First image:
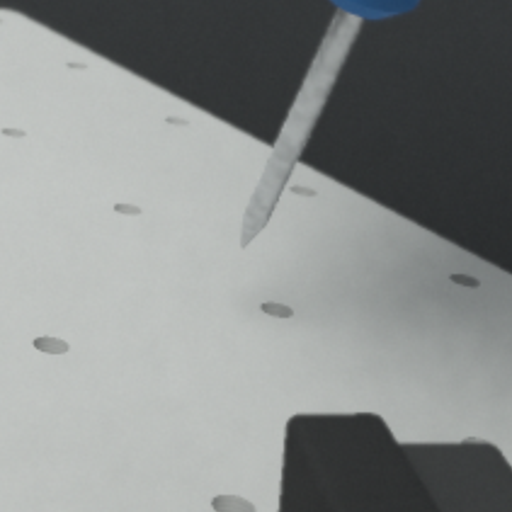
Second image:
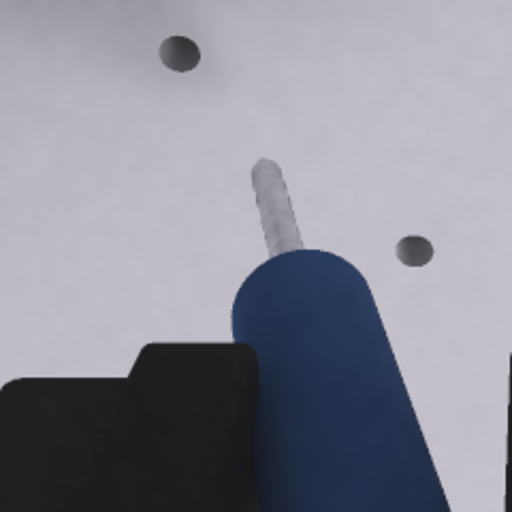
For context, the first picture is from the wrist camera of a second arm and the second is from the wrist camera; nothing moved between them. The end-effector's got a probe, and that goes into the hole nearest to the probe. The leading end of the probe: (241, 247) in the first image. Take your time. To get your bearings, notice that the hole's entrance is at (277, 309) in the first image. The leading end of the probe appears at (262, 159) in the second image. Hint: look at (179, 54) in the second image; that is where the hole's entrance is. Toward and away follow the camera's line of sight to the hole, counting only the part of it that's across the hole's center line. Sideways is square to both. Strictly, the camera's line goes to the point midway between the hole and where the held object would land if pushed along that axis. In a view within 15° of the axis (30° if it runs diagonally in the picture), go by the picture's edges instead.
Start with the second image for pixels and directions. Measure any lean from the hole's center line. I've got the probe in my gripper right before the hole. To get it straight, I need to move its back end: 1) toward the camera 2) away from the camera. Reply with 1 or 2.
2
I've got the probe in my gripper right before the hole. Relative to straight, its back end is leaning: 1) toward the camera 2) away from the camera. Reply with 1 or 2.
1
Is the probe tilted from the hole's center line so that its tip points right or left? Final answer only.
left
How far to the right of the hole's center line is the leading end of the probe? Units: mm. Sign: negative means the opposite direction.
9
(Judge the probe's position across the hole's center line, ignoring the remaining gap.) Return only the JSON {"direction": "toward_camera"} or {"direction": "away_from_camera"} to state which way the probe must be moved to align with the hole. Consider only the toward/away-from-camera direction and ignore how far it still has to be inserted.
{"direction": "toward_camera"}
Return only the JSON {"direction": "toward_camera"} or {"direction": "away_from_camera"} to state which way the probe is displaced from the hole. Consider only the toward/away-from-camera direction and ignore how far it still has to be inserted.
{"direction": "away_from_camera"}
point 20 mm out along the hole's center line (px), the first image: (313, 135)
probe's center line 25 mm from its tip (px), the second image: (293, 277)
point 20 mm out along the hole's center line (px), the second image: (129, 176)
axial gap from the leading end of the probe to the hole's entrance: 10 mm
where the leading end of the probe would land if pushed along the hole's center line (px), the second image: (278, 102)
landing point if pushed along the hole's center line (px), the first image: (224, 331)
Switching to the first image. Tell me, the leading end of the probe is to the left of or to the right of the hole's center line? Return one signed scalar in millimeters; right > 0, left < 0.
-5
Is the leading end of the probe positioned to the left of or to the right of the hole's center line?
left
